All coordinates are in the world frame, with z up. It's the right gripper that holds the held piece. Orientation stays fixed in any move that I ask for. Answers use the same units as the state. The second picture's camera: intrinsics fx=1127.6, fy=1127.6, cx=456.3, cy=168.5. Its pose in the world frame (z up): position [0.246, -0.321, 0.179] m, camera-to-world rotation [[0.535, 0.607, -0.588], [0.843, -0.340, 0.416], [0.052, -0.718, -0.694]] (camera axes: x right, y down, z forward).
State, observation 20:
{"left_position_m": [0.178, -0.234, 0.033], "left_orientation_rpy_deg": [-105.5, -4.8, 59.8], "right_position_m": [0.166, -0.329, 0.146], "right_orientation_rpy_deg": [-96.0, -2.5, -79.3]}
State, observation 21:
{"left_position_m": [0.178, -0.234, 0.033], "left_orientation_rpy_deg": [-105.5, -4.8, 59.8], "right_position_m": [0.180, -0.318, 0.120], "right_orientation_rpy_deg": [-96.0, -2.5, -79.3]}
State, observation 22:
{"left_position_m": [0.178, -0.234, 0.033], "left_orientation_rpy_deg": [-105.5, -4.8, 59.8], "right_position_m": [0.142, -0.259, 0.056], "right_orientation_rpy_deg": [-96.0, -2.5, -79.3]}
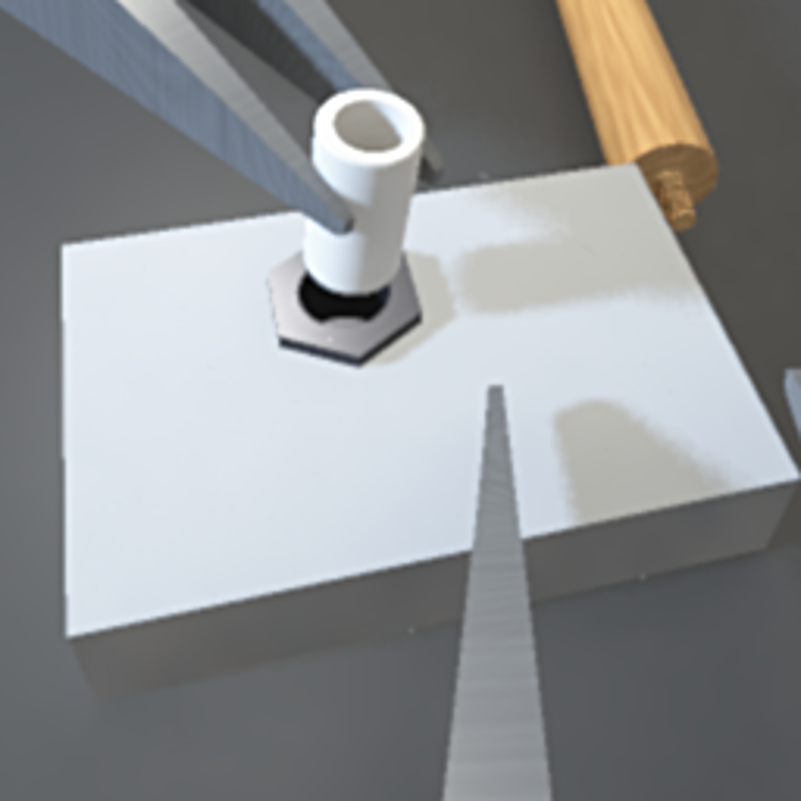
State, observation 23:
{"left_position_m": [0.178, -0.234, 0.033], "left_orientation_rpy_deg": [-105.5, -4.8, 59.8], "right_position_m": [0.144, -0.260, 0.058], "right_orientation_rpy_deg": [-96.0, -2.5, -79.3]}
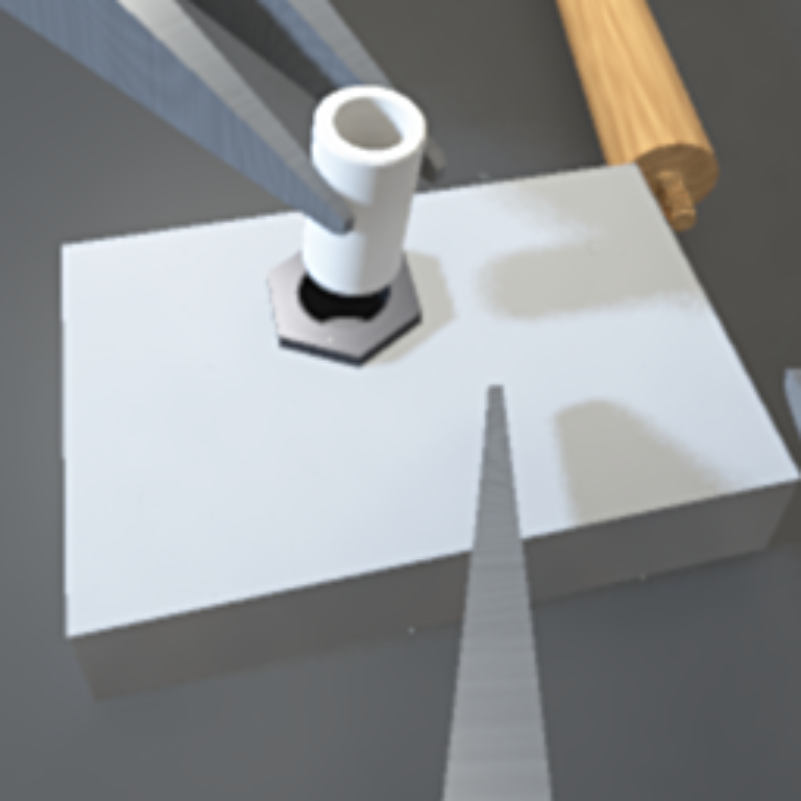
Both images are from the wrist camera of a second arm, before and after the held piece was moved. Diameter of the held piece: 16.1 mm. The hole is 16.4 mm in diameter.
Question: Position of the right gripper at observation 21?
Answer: [0.180, -0.318, 0.120]
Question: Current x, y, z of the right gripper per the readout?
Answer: [0.144, -0.260, 0.058]
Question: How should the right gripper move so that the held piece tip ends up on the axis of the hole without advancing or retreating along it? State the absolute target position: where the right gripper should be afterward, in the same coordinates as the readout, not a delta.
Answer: [0.141, -0.260, 0.058]
